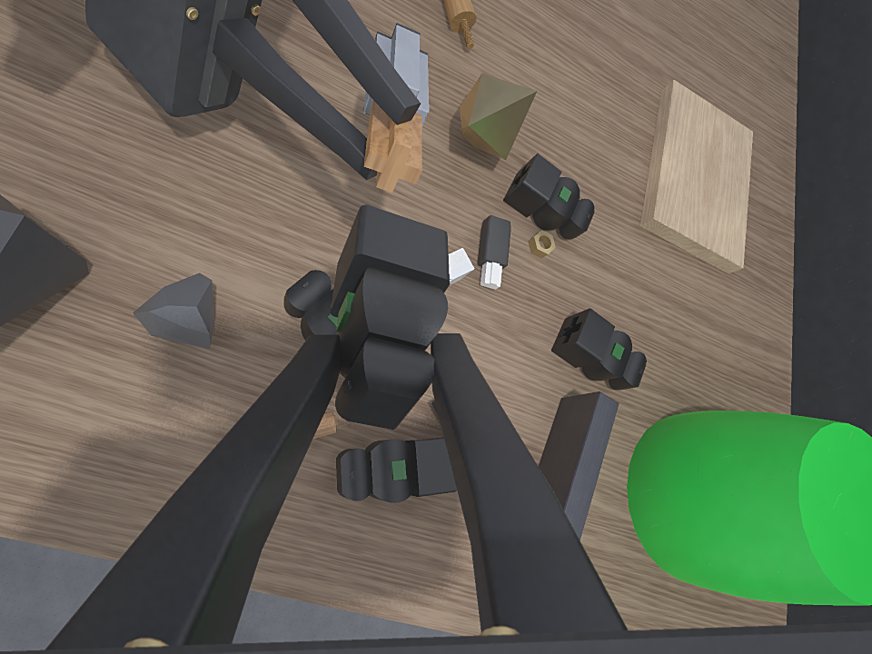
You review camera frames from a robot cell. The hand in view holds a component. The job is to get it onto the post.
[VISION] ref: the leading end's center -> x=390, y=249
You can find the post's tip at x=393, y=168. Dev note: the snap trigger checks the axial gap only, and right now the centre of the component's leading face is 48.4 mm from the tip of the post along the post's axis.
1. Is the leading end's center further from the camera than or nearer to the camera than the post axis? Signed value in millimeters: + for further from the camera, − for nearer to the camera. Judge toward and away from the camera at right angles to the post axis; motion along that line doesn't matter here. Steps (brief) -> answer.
Leading end at x=390, y=249, post at x=393, y=168
Gap along the axis ≈ 48.4 mm
Pushed straight on, it lands at x=395, y=164
Its miss has a component of 4.7 px nearer to the camera
Scale that way ≈ 2.2 px/mm
Offset = 4.7 / 2.2 = 2.1 mm
Answer: -2.1

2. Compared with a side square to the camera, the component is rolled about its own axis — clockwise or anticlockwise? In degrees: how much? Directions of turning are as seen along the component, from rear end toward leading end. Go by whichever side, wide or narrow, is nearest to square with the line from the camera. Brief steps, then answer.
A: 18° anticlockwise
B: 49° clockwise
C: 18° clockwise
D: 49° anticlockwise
Across its leading end, its midline runs from x=347, y=236 to x=431, y=262
Square to the camera, that would run from x=346, y=246 to x=434, y=252
So it's rolled about 18° clockwise
Answer: C

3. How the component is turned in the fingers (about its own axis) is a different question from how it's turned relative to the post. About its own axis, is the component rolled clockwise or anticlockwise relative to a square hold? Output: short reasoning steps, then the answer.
Across its leading end, its midline runs from x=347, y=236 to x=431, y=262
Square in the fingers, that would run from x=346, y=249 to x=435, y=249
So it's rolled about 23° clockwise
Answer: Clockwise

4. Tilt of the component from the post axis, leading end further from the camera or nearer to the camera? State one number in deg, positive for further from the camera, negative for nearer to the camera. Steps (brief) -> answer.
If it were straight, the component would be seen about 43° from end-on
It's seen about 43° from end-on
Its rear end leans 43 - 43 = 0°
Answer: 0

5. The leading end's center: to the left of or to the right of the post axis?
Right

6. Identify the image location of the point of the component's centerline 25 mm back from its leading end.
x=387, y=306

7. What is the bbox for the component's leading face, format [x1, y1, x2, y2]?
[335, 202, 449, 289]

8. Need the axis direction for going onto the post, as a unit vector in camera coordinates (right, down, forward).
[-0.02, -0.79, 0.62]

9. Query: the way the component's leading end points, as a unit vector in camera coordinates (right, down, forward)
[-0.02, -0.78, 0.62]

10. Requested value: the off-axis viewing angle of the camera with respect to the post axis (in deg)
35

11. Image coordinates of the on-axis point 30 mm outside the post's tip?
x=390, y=218

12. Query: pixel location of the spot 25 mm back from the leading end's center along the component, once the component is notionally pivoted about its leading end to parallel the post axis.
x=388, y=307

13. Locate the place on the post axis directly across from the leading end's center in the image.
x=388, y=254
